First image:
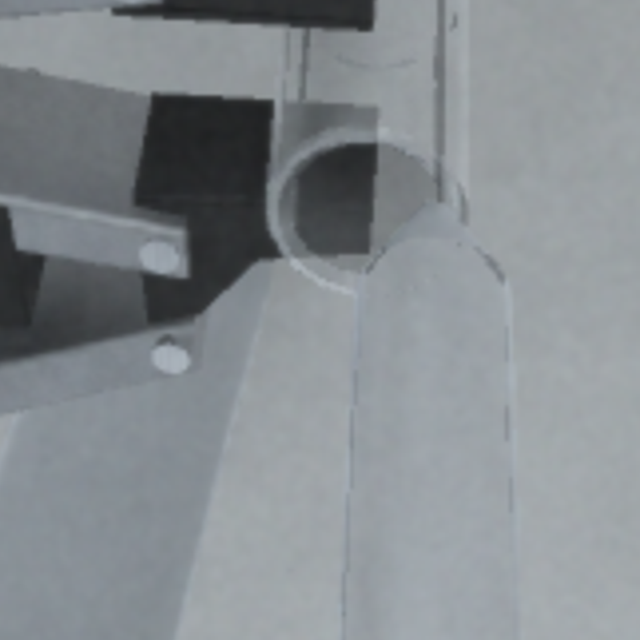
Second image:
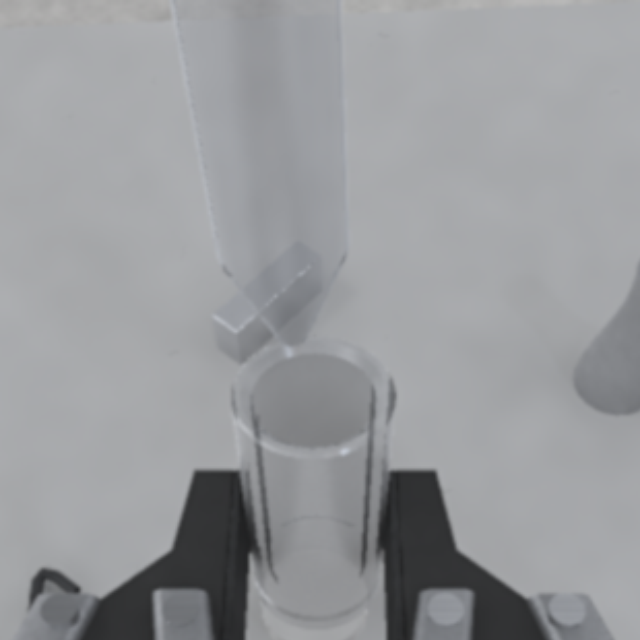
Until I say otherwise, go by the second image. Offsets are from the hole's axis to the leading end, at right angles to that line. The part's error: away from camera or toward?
Away from the camera.
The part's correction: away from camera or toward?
Toward the camera.
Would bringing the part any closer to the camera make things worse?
No
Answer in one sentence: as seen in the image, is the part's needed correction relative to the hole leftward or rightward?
Its needed correction is rightward.
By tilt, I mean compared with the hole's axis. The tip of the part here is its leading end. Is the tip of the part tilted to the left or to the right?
The tip is tilted to the right.
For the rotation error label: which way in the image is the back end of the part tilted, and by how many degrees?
Left, 2.6°
